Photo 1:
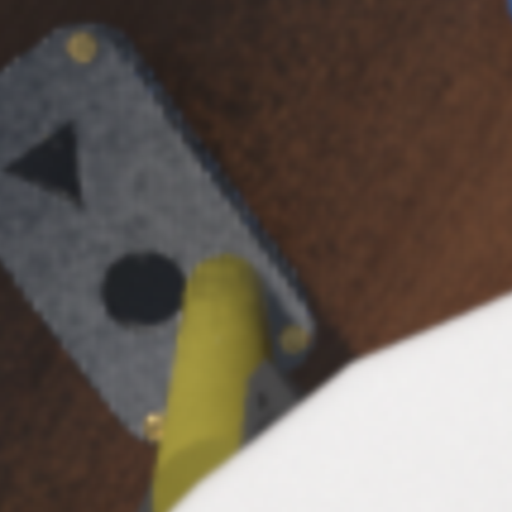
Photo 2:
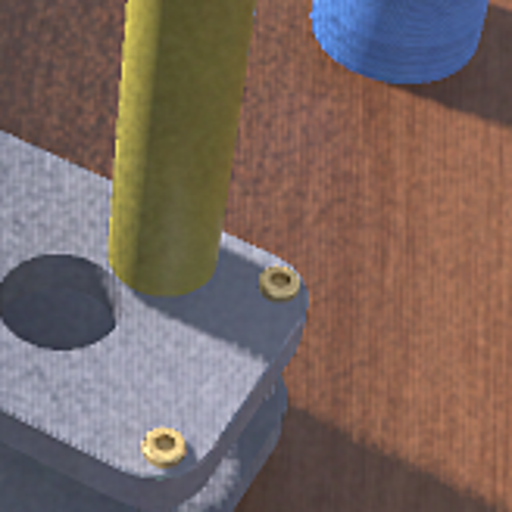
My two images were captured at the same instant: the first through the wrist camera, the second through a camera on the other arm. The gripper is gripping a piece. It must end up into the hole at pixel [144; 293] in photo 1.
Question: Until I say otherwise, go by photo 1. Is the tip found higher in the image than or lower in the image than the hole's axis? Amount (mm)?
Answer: higher, 0.8 mm
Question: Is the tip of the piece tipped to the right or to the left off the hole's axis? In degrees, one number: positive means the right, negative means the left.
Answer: 0.0
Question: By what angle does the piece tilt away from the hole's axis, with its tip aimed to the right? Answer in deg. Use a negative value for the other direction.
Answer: 0.0
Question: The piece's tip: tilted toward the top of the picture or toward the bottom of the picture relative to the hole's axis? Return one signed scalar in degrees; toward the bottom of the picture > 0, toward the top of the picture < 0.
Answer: 0.0
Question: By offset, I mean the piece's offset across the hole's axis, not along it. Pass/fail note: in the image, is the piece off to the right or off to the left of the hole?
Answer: Off to the right
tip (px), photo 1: [225, 292]
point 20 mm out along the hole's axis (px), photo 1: [136, 319]
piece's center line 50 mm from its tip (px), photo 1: [224, 372]
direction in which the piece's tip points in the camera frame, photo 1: [0.00, 0.02, 1.00]
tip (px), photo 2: [162, 254]
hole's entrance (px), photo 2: [60, 301]
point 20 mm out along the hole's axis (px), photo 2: [65, 202]
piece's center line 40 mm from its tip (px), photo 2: [187, 40]
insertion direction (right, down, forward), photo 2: [-0.07, 0.58, 0.81]
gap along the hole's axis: 2.2 mm
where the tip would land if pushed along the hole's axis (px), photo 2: [161, 264]
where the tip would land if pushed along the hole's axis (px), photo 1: [225, 289]
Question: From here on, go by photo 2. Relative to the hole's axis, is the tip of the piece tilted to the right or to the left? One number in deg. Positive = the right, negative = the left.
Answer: 0.0
